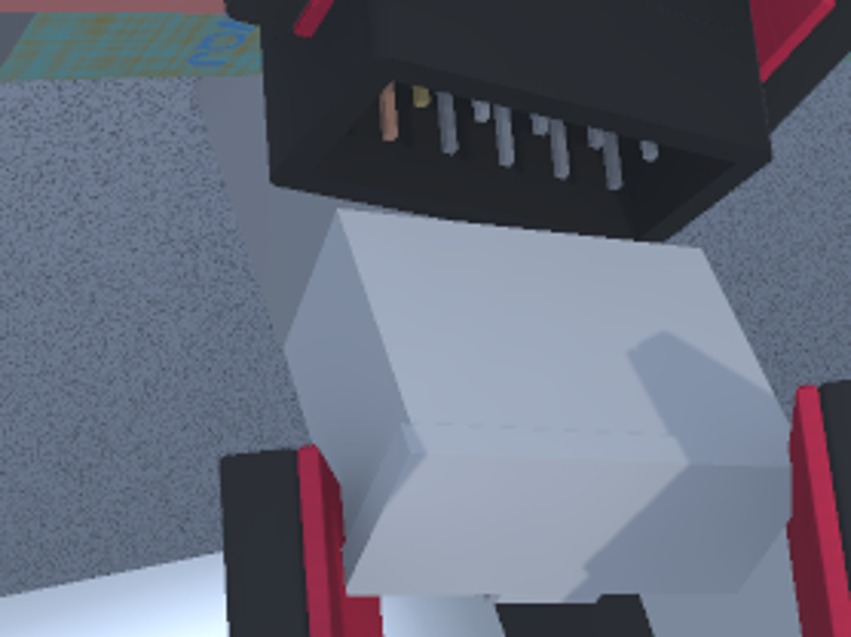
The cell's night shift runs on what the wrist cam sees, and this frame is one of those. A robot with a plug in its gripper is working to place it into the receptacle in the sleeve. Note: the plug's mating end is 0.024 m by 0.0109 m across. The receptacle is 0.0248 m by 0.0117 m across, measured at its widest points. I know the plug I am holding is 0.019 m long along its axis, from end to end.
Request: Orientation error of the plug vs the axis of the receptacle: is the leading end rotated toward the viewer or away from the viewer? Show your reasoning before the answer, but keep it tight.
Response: If it were straight, the plug would be seen about 65° from end-on
It's seen about 48° from end-on
Its tail end leans 65 - 48 = 17° toward the viewer, so its leading end points away from the viewer
=> away
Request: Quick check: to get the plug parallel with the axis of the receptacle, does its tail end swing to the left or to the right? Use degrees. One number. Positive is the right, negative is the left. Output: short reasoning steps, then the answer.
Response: Leading end at (495, 293)
10 mm back along its center line: (543, 414)
If it were straight, that would be at (511, 447)
The difference has a component of 35.8 px to the right
At about 17.11 px/mm, that's 35.8 / 17.11 = 2.1 mm
Its tail end leans asin(2.1 / 10) = 12° that way, so its leading end points to the left
=> -12
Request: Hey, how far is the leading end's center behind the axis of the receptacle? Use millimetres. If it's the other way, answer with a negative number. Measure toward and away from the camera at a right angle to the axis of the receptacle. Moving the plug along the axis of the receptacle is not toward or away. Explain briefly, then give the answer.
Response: Leading end at (495, 293), receptacle at (526, 168)
Gap along the axis ≈ 9.3 mm
Pushed straight in, it lands at (481, 157)
Its miss has a component of 15.8 px toward the viewer
Scale that way ≈ 7.93 px/mm
Offset = 15.8 / 7.93 = 2.0 mm
=> -2.0
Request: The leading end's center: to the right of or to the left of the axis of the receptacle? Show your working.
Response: Leading end at (495, 293), receptacle at (526, 168)
Gap along the axis ≈ 9.3 mm
Pushed straight in, it lands at (481, 157)
Its miss has a component of 43.2 px to the left
Scale that way ≈ 15.96 px/mm
Offset = 43.2 / 15.96 = 2.7 mm
=> left
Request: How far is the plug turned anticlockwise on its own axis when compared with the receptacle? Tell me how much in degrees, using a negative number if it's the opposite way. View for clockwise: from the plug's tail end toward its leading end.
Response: 5
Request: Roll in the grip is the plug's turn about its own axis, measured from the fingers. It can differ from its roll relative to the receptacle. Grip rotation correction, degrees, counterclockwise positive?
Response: +29°
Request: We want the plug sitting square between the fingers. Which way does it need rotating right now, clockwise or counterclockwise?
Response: It needs rotating counterclockwise, by 29°.
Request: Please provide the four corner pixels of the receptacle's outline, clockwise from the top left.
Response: (392, 80), (736, 162), (635, 241), (307, 175)
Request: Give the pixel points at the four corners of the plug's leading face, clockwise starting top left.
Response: (335, 205), (699, 245), (629, 368), (282, 344)
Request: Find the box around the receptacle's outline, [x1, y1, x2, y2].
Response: [307, 80, 736, 241]
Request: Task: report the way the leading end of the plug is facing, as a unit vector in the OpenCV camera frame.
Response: [-0.31, -0.77, 0.55]
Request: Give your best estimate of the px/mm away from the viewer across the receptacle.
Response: 7.8
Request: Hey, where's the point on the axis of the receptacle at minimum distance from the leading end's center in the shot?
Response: (541, 303)
